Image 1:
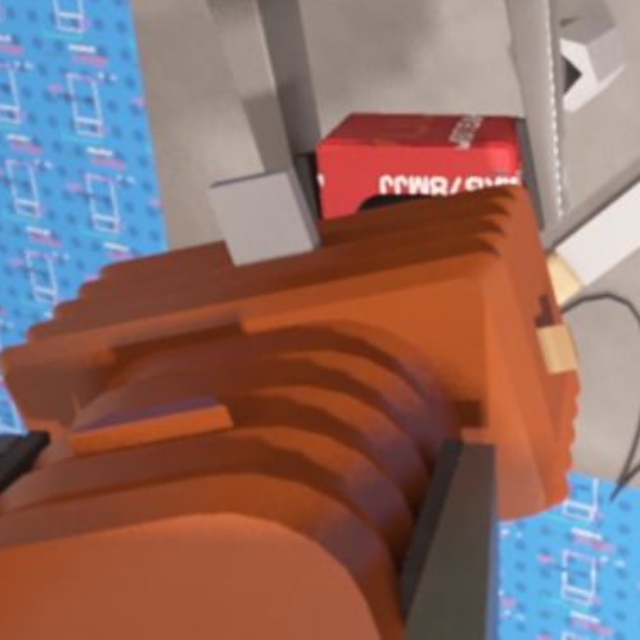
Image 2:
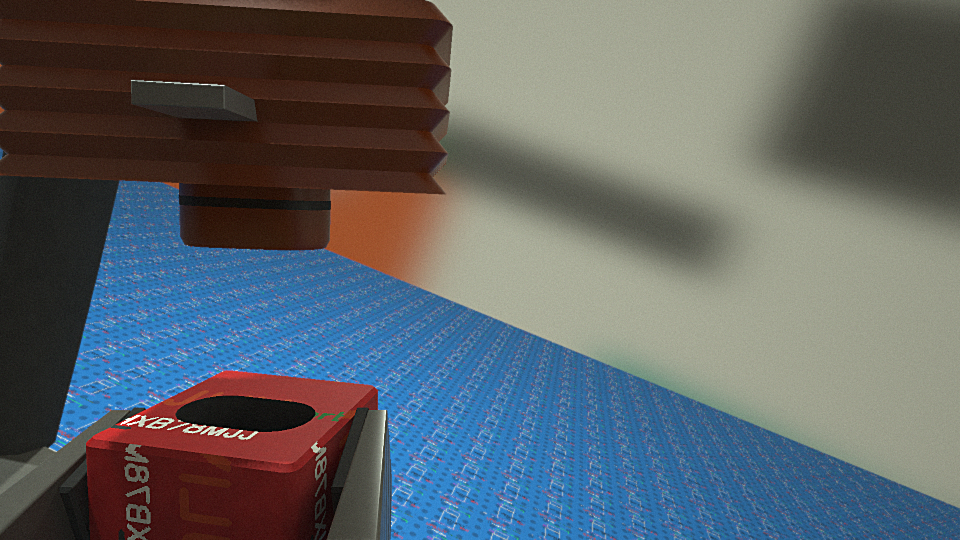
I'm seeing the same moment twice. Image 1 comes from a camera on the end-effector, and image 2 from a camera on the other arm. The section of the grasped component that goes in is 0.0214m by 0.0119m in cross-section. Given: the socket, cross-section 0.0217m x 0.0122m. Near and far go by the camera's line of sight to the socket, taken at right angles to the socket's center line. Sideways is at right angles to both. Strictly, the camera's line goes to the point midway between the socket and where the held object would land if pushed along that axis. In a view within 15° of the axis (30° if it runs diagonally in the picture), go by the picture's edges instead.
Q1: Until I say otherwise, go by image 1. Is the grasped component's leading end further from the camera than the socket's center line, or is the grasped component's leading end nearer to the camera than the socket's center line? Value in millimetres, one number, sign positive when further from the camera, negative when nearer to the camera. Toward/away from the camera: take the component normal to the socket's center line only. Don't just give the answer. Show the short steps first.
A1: Image 1: tip at (362, 303), socket at (418, 228)
Image 2: tip at (257, 245), socket at (246, 412)
Let g be the gap along the axis, d the offset away from image 1's camera, and s the offset to the right in image 1
s ≈ -1.6 mm
In image 1 it looks 12.5 mm out along the axis: 0.44 g + 0.9 d + 0.01 s = 12.5
In image 2 it looks 24.3 mm out along the axis: 0.93 g + 0.17 d + 0.32 s = 24.3
Solving: g = 26.5 mm, d = 0.9 mm
Answer: 0.9

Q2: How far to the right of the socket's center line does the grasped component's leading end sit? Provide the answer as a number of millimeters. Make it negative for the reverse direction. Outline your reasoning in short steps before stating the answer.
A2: Tip at (362, 303), socket at (418, 228)
Gap along the axis ≈ 26.4 mm
Pushed straight in, it lands at (406, 228)
Its miss has a component of 10.2 px to the left
Scale that way ≈ 6.23 px/mm
Offset = 10.2 / 6.23 = 1.6 mm
Answer: -1.6

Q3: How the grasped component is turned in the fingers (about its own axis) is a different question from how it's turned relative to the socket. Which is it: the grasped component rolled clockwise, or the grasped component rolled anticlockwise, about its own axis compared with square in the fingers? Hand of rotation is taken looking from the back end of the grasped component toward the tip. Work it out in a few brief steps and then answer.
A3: Across its tip, its midline runs from (293, 316) to (433, 289)
Square in the fingers, that would run from (289, 301) to (435, 304)
So it's rolled about 13° anticlockwise
Answer: anticlockwise

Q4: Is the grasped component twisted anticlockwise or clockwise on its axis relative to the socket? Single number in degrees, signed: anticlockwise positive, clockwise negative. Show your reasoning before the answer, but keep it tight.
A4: Across its tip, its midline runs from (293, 316) to (433, 289)
Matched to the socket, that would run from (289, 301) to (435, 304)
So it's rolled about 13° anticlockwise
Answer: 13

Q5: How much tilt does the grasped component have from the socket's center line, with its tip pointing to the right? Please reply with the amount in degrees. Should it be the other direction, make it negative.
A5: 0
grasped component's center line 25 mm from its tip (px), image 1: (302, 406)
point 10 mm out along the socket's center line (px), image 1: (404, 253)
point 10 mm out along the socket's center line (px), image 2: (246, 350)
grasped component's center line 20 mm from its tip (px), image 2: (256, 108)
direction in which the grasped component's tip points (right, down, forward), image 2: [-0.04, 0.99, 0.13]
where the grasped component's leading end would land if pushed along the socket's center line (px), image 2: (258, 413)
